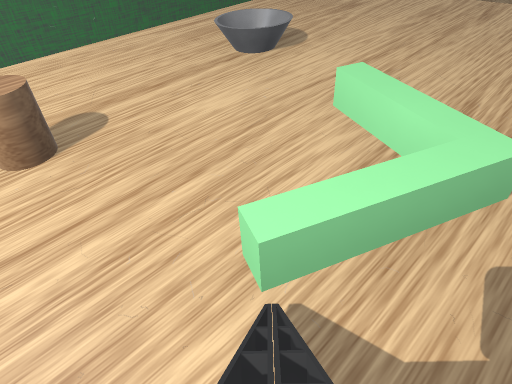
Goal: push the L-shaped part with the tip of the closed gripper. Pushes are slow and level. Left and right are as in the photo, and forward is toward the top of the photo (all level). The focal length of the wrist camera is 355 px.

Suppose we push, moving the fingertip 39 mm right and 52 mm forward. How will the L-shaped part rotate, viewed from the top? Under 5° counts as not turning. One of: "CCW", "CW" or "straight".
CW
